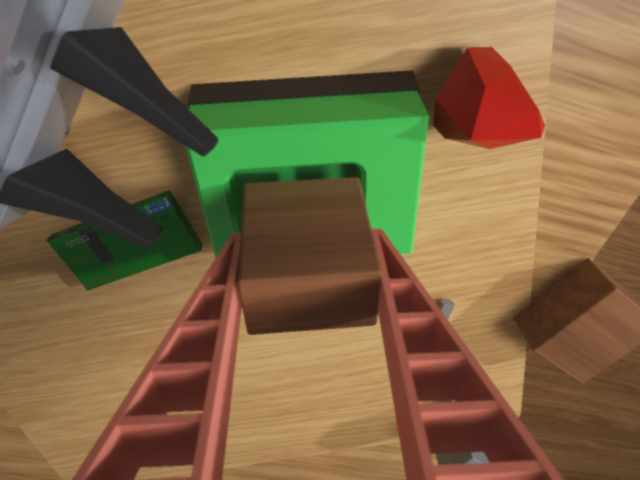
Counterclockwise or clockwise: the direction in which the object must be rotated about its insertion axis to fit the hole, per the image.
counterclockwise
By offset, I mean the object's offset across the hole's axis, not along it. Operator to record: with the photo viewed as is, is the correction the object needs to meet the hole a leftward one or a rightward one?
Leftward
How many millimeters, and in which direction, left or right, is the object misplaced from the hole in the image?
2 mm, right
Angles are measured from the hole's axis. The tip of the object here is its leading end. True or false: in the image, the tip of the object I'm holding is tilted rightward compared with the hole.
False
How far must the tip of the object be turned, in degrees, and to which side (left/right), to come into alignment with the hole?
2 degrees, right
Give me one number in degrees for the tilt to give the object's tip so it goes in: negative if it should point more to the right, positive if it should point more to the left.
-2°
